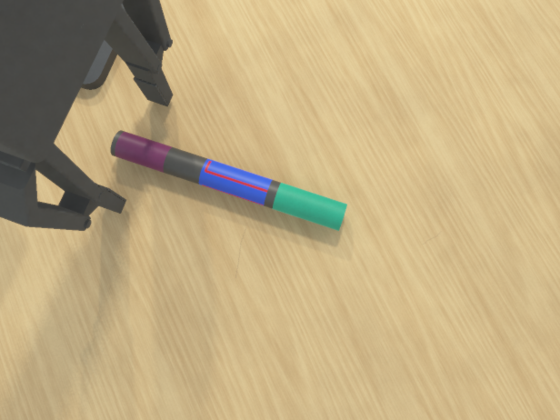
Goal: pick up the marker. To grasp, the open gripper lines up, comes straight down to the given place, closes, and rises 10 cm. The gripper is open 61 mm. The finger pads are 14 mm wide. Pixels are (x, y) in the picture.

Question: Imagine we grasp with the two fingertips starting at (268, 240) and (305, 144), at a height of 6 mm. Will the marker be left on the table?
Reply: No.
